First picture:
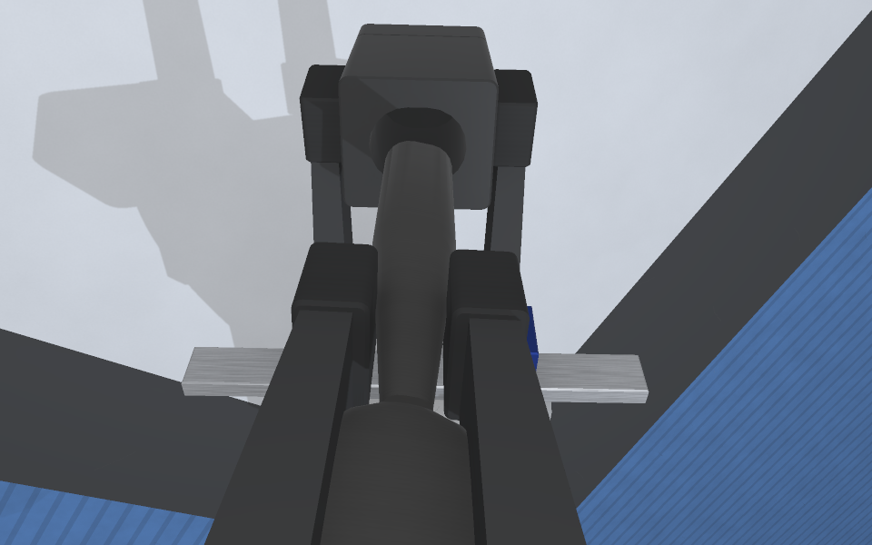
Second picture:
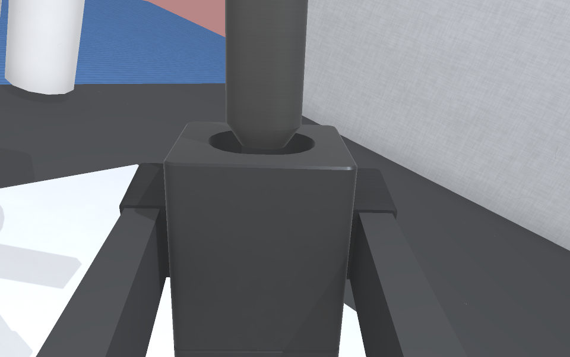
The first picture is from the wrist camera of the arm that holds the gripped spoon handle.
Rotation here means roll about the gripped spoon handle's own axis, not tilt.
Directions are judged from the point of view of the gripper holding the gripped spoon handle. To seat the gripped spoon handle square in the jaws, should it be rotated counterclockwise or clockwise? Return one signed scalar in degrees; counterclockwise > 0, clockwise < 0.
9
